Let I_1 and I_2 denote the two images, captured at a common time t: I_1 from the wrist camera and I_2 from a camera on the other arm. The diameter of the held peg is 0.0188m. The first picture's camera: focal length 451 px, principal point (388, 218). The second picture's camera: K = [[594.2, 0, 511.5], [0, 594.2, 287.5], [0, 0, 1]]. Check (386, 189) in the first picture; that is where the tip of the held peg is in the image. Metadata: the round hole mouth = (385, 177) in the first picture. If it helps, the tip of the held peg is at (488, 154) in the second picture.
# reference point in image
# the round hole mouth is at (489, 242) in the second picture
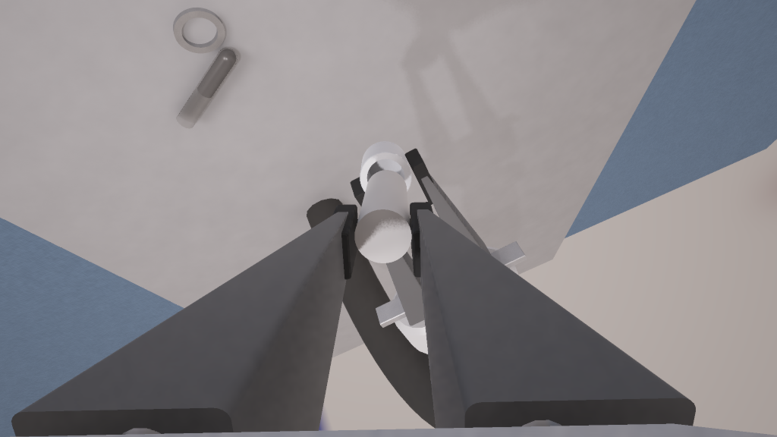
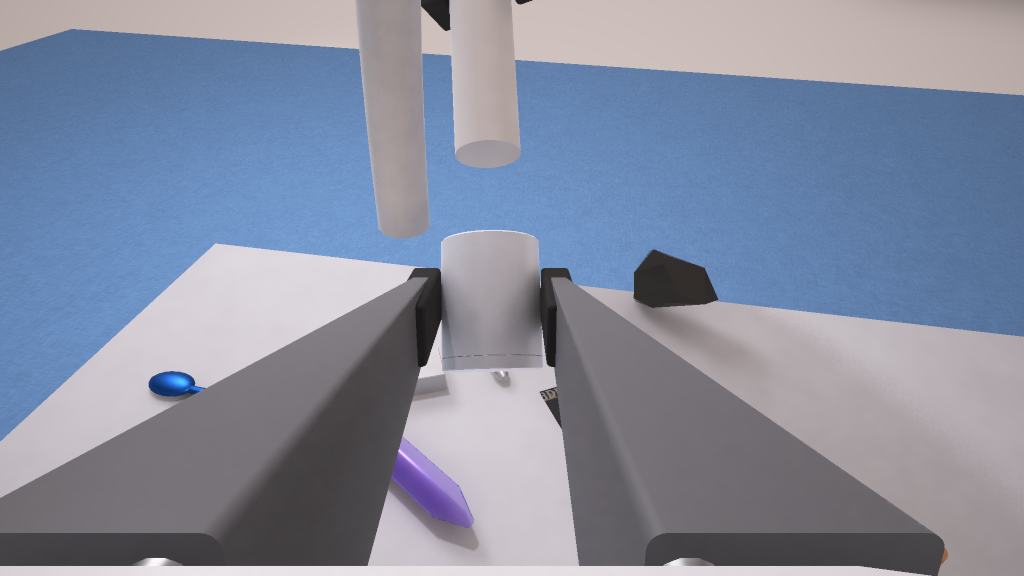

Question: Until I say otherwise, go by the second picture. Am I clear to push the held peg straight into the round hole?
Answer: No. Tilt the held peg's back end 2.1 deg to the near side, pivoting on its tip. Then guide it straight in.
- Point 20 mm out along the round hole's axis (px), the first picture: (386, 187)
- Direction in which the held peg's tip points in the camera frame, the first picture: [0.01, -0.30, 0.95]
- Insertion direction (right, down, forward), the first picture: [-0.02, -0.32, 0.95]
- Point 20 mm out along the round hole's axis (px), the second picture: (488, 173)
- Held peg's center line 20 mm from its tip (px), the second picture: (484, 91)
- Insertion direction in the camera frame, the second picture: [0.03, 0.99, -0.17]
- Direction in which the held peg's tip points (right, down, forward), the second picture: [0.05, 0.98, -0.20]
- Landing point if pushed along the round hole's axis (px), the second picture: (490, 242)
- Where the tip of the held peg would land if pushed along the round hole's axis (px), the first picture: (385, 176)
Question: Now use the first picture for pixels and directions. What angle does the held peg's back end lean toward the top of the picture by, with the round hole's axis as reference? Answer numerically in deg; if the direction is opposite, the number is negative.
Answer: 1.2
